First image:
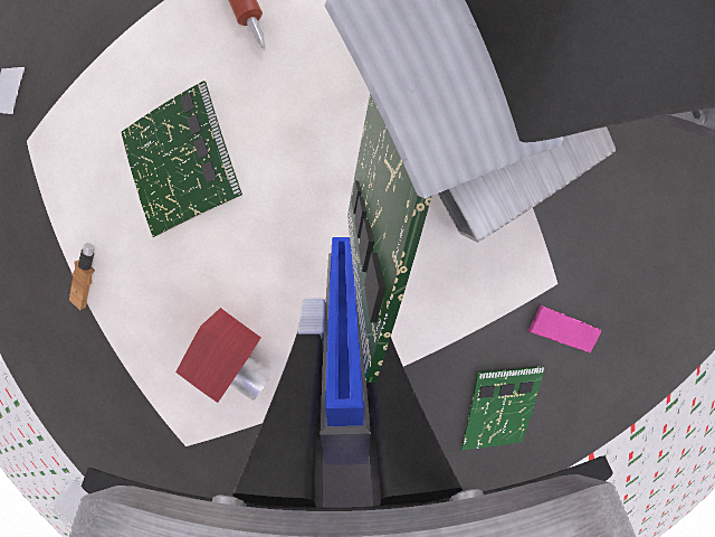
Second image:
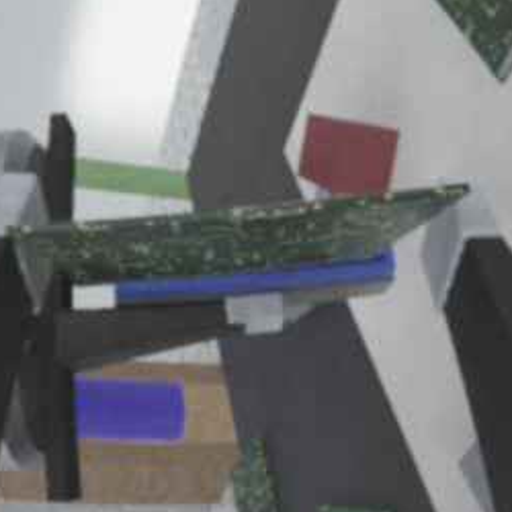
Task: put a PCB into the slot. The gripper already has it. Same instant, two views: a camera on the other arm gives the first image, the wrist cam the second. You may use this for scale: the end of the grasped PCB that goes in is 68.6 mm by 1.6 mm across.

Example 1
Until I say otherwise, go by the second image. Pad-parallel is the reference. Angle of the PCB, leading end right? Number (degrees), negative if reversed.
-2.0
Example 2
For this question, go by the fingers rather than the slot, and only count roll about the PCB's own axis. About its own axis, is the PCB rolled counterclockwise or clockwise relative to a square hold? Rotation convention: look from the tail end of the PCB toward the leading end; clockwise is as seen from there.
counterclockwise
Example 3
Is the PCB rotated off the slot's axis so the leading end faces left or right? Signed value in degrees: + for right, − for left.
-1.9
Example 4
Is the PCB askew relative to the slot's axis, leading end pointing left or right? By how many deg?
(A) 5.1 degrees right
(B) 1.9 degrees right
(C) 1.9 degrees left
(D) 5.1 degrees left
C
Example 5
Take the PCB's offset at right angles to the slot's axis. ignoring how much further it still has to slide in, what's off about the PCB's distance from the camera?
it's too close
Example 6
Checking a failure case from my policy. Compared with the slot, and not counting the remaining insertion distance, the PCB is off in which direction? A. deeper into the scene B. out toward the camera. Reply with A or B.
B
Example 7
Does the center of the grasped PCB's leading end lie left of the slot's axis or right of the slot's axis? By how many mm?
6.1 mm left
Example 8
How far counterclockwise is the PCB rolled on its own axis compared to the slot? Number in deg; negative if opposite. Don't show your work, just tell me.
1.2
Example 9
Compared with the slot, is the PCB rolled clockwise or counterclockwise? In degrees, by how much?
1.2 degrees counterclockwise
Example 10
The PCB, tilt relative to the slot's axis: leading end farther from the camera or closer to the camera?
farther
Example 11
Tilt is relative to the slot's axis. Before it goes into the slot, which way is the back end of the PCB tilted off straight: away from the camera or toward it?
The back end is tilted 9.0° toward the camera.
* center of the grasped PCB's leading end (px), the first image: [356, 270]
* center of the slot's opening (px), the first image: [342, 294]
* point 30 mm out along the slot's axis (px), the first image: [341, 189]
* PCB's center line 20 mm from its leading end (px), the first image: [372, 190]
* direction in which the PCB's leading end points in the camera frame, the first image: [-0.18, 0.86, 0.48]
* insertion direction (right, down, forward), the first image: [-0.02, 0.87, 0.49]
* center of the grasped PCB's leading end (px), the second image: [231, 270]
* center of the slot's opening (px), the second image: [256, 269]
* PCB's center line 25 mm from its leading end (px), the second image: [235, 254]
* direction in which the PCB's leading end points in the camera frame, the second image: [-0.09, 0.35, 0.93]
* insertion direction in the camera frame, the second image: [-0.07, 0.50, 0.86]
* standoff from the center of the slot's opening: 12.0 mm
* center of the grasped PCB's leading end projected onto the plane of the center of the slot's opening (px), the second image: [231, 284]
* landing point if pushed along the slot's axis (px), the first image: [355, 309]
